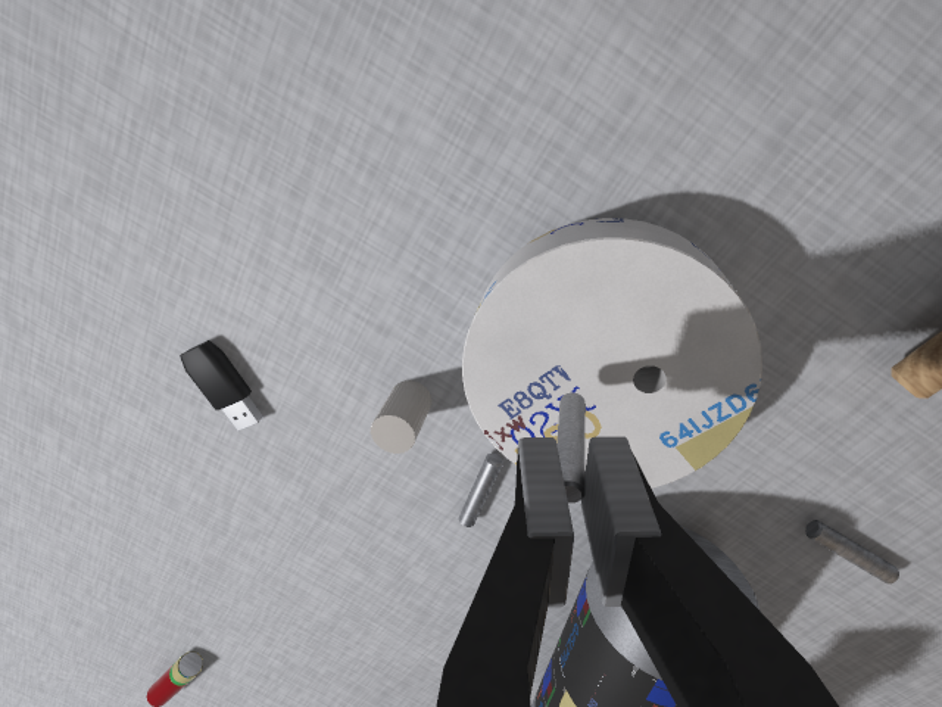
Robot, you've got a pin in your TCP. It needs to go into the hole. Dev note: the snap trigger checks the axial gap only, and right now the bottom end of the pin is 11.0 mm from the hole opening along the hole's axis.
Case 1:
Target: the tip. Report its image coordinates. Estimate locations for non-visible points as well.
(572, 401)
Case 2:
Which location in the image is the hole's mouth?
(649, 379)
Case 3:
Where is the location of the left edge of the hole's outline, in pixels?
(633, 381)
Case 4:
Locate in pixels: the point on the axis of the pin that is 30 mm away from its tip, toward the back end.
(570, 473)
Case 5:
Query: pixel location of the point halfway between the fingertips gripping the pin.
(568, 473)
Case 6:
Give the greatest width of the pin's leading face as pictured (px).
20 px
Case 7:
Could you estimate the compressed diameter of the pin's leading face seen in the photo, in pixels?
15 px
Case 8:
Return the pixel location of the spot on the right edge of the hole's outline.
(666, 378)
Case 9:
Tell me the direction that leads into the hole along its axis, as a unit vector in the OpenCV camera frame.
[0.18, -0.45, 0.88]
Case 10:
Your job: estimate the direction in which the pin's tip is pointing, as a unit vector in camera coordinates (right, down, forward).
[0.18, -0.52, 0.84]
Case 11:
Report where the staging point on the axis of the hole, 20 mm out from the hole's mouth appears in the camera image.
(658, 415)
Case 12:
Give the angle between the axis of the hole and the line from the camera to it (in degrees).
30°
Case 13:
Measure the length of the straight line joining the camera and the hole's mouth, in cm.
17.1 cm
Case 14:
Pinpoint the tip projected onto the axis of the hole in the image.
(653, 398)
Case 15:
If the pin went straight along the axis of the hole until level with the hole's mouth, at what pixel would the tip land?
(573, 382)
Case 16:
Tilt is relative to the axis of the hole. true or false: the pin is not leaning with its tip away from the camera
true
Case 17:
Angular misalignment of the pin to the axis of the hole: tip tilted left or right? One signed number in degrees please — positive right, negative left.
1
